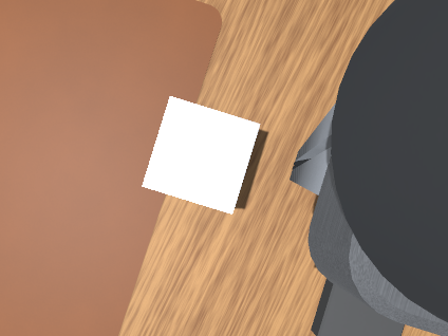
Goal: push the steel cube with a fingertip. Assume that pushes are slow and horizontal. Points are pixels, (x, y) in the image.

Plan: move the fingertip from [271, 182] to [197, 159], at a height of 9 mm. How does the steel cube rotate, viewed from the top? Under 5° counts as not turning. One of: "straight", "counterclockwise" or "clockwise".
straight
